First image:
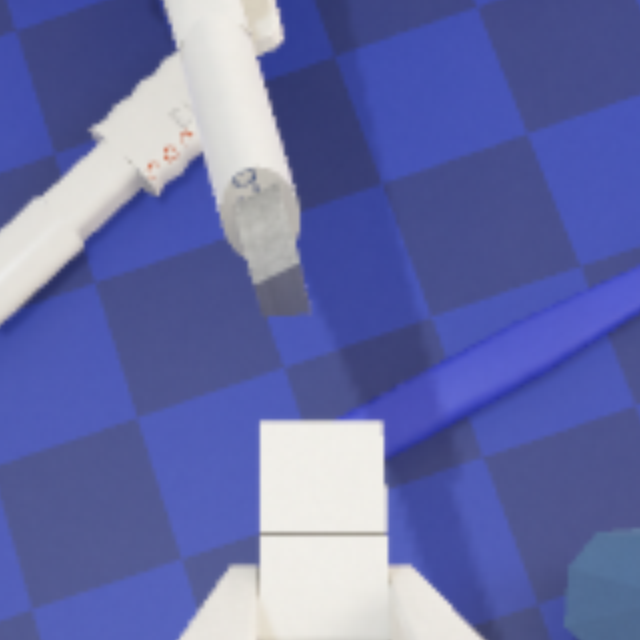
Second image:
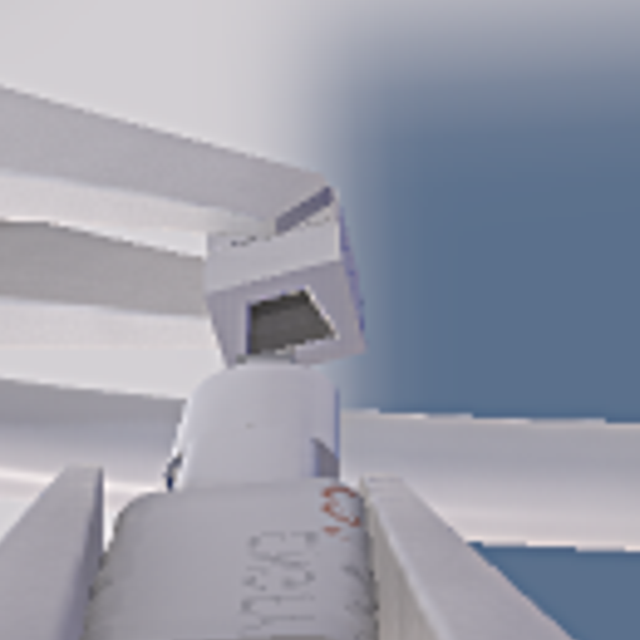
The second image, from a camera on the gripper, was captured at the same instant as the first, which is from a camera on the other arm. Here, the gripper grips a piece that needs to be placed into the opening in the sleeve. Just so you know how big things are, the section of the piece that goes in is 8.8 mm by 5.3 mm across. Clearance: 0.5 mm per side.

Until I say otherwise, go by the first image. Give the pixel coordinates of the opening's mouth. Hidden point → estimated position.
(319, 468)
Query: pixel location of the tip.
(282, 294)
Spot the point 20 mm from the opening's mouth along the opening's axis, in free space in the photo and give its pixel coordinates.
(316, 312)
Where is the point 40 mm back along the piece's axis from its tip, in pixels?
(213, 42)
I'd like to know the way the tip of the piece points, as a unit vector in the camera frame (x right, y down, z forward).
[0.20, 0.84, -0.50]
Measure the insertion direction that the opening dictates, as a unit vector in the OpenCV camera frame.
[0.00, 0.87, -0.49]
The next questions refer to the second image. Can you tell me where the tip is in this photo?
(266, 377)
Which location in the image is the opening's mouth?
(285, 323)
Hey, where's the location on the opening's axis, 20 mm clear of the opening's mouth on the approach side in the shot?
(286, 400)
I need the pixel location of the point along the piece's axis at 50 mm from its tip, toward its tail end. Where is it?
(244, 526)
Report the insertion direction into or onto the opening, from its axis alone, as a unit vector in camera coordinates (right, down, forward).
[0.05, -0.49, 0.87]
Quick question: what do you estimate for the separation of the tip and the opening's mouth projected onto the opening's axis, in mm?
21 mm
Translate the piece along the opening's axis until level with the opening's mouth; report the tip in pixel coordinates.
(267, 296)
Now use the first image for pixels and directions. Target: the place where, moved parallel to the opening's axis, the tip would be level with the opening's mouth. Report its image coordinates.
(282, 462)
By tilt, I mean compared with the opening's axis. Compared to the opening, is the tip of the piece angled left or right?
Right.
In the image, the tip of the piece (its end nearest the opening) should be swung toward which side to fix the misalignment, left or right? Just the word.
left
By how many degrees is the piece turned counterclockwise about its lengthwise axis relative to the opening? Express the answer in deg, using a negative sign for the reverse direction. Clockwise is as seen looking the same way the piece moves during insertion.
-10
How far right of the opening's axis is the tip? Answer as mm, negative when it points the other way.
-4
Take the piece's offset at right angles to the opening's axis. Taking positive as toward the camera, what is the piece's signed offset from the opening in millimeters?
+1 mm
